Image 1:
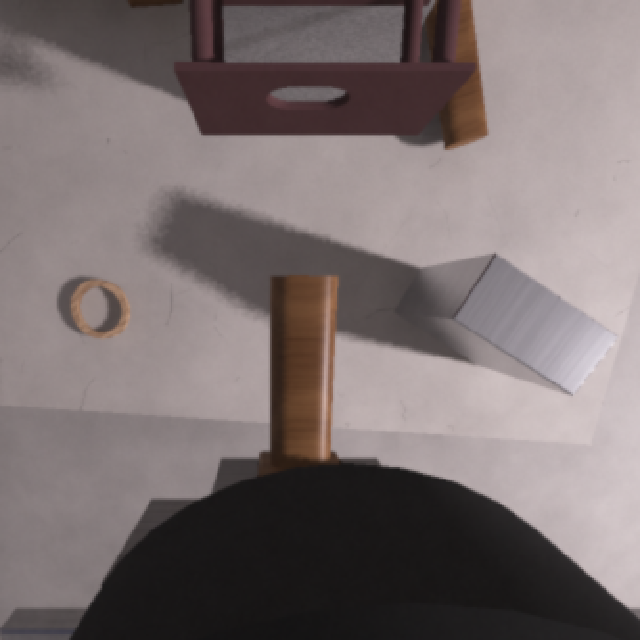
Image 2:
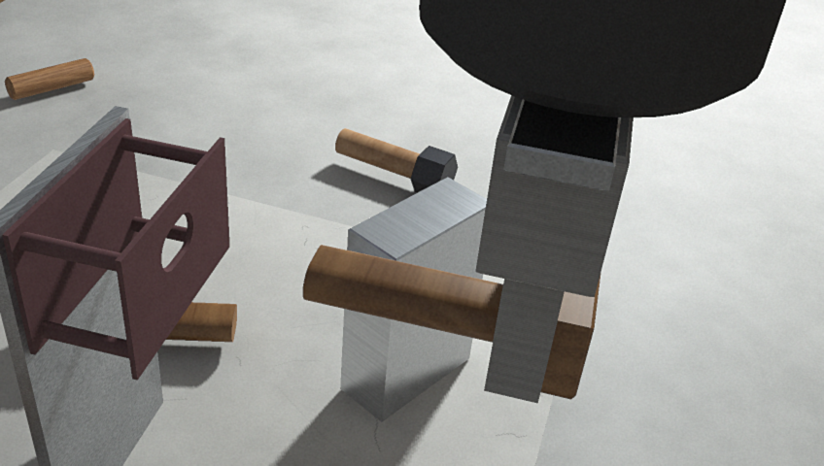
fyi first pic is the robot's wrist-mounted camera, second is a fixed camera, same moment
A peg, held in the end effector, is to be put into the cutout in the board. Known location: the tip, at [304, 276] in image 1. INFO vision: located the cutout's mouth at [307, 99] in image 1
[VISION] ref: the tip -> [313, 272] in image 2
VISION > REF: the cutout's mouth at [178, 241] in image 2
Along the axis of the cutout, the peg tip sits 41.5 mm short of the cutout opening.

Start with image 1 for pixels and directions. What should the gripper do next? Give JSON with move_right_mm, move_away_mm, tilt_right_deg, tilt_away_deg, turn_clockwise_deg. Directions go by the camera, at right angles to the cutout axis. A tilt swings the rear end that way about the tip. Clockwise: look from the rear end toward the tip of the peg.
{"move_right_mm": 0.0, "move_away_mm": -0.1, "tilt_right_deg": 0, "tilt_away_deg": 0, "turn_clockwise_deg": 0}
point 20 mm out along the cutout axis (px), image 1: [306, 188]
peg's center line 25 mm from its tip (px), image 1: [302, 367]
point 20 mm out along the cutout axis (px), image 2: [242, 256]
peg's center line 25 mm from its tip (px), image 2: [398, 290]
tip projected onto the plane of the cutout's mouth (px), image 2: [178, 242]
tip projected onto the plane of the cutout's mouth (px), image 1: [307, 99]
